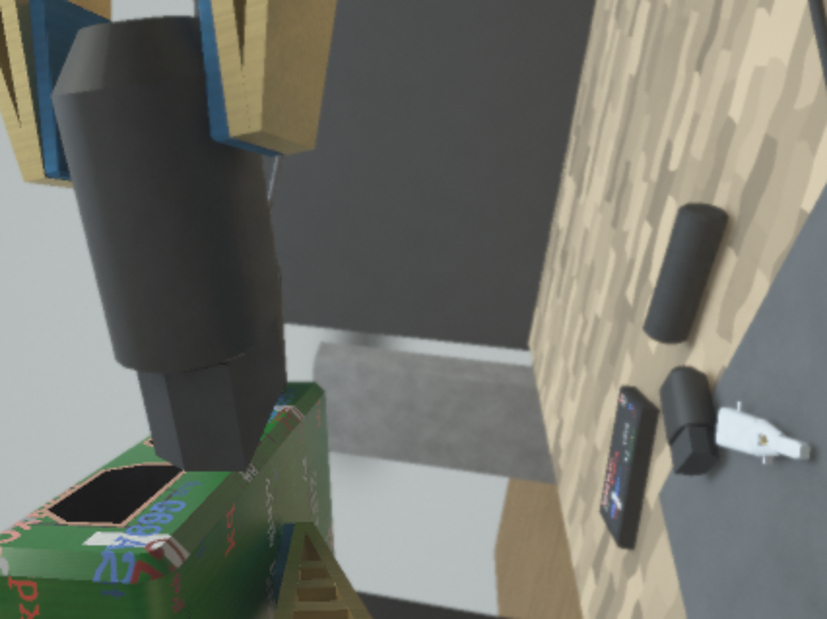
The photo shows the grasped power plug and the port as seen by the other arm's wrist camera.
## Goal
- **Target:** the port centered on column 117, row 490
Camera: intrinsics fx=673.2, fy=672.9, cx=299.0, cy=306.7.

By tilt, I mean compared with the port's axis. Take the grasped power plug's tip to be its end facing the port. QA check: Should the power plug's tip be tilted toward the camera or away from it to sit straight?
The tip should be tilted 13° toward the camera.
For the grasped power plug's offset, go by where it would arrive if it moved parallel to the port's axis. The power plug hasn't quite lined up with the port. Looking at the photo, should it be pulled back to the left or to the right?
It should be pulled back to the left.
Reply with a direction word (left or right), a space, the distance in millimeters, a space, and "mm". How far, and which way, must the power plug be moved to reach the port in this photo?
left 15.4 mm
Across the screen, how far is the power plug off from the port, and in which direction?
15.4 mm to the right
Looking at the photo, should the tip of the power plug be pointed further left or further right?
It should be pointed further left.
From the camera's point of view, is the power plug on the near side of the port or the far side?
The near side.
